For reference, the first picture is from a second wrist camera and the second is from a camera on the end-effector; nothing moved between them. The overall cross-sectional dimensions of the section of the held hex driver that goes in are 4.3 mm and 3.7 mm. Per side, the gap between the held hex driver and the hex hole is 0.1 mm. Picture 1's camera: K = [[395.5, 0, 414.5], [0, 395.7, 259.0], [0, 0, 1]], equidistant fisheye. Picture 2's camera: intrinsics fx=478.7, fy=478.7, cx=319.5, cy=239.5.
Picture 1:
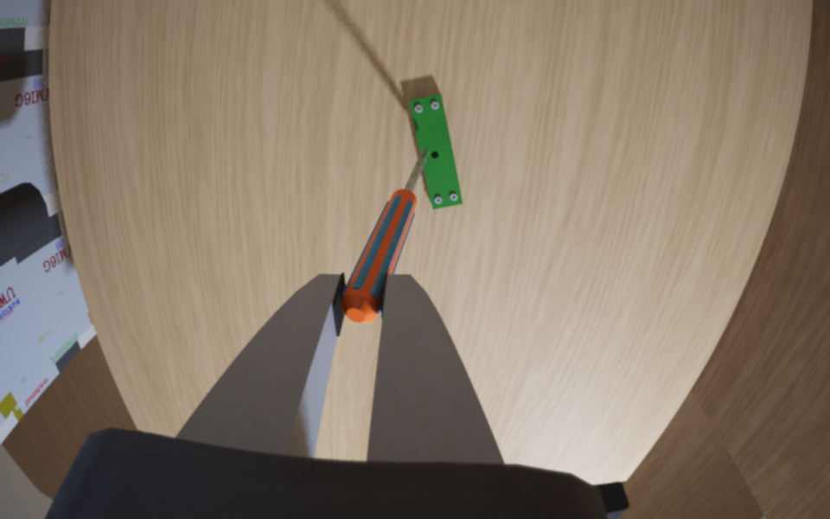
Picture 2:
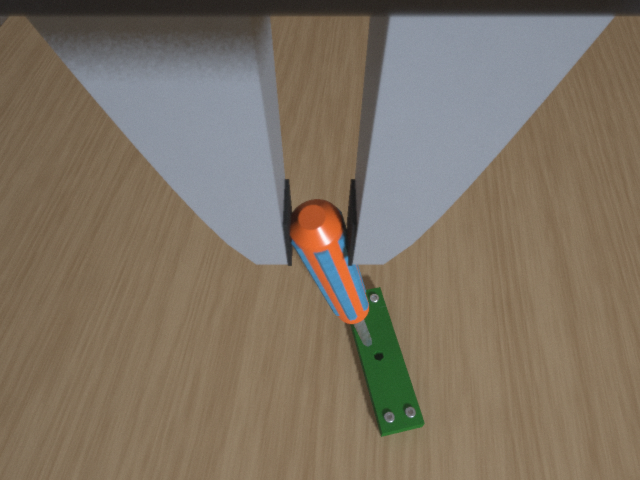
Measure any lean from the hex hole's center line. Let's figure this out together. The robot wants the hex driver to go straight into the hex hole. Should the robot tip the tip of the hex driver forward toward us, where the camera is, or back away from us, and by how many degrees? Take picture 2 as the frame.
Forward toward us, 13 degrees.

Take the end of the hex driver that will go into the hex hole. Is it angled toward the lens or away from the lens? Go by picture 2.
Away from the lens

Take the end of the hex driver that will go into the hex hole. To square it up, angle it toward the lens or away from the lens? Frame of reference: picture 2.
Toward the lens

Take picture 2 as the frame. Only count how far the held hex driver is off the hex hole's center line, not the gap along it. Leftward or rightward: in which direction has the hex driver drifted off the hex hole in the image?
Leftward

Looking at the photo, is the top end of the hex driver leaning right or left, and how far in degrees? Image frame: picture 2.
Left, 6°

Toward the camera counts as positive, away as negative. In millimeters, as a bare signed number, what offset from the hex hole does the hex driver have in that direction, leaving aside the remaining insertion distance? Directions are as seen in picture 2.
-2.1

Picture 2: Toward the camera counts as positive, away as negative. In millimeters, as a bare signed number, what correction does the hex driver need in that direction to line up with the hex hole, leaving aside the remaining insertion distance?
2.1

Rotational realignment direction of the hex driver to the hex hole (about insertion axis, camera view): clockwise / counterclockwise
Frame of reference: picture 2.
counterclockwise

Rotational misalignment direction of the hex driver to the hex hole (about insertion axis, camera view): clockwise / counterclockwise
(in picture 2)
clockwise

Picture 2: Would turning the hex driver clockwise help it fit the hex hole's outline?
No.
